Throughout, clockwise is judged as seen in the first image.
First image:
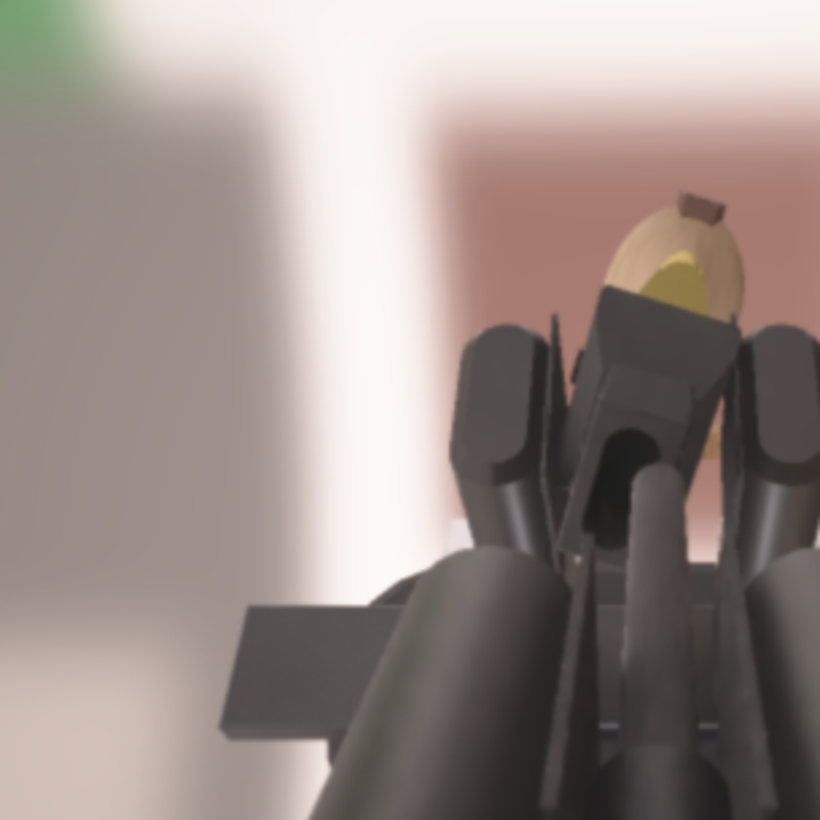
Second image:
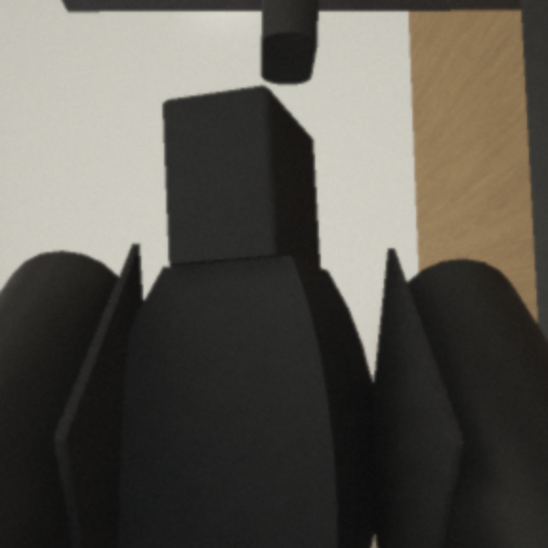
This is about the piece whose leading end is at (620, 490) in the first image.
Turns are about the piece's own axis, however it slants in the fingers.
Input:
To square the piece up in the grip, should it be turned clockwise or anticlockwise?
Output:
anticlockwise
